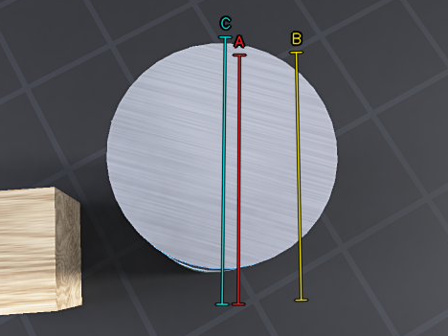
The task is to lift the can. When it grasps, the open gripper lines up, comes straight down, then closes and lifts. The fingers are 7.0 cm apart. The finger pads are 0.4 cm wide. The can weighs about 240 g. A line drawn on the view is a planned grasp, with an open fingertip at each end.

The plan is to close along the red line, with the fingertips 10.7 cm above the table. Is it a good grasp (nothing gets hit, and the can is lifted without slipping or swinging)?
Yes
